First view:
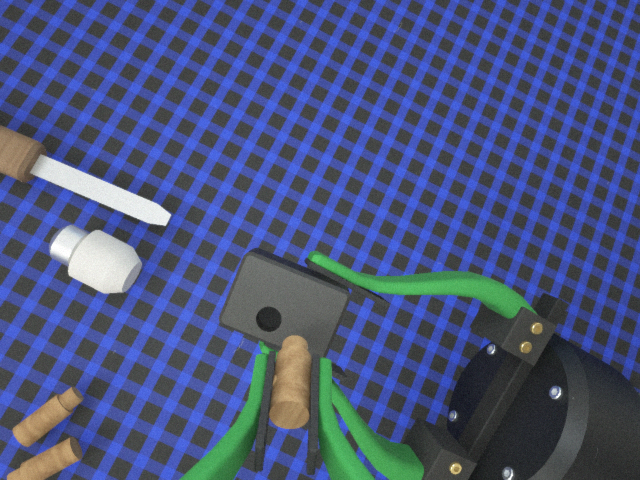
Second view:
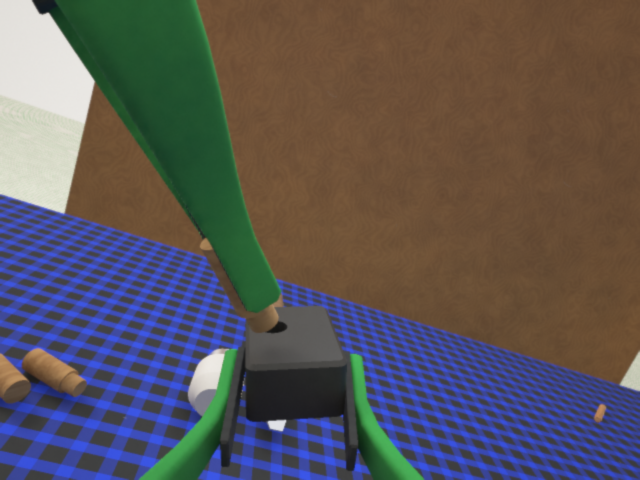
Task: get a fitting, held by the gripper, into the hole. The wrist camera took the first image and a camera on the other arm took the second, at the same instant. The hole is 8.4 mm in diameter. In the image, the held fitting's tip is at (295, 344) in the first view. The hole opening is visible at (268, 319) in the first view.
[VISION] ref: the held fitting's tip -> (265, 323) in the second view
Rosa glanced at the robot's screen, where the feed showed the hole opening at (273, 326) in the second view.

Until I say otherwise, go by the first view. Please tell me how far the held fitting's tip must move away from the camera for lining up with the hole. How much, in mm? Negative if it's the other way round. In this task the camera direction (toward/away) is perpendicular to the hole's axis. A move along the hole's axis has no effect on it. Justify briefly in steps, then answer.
The first view: tip at (295, 344), hole at (268, 319)
The second view: tip at (265, 323), hole at (273, 326)
Let g be the gap along the axis, d the offset away from the first view's camera, and s the offset to the right in the first view
s ≈ 10.4 mm
In the first view it looks 3.8 mm out along the axis: 0.25 g + 0.96 d - 0.12 s = 3.8
In the second view it looks 1.0 mm out along the axis: 0.9 g - 0.06 d - 0.43 s = 1.0
Solving: g = 6.3 mm, d = 3.6 mm
Final answer: -3.6
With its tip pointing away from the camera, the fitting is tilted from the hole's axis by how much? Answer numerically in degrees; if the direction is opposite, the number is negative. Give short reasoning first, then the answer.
If it were straight, the fitting would be seen about 16° from end-on
It's seen about 41° from end-on
Its back end leans 41 - 16 = 25° away from the camera, so its tip points towards the camera
Final answer: -25
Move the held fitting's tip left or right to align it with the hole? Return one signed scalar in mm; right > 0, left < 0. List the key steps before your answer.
Tip at (295, 344), hole at (268, 319)
Gap along the axis ≈ 6.3 mm
Pushed straight in, it lands at (296, 339)
Its miss has a component of 32.0 px right
Scale that way ≈ 3.08 px/mm
Offset = 32.0 / 3.08 = 10.4 mm
Final answer: -10.4
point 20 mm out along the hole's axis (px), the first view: (261, 335)
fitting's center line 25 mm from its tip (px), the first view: (289, 407)
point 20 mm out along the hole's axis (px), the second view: (273, 262)
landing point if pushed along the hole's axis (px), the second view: (265, 344)
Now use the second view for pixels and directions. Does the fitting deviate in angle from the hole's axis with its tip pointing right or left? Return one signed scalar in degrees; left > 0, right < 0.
-23
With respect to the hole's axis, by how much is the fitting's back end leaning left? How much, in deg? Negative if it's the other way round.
23
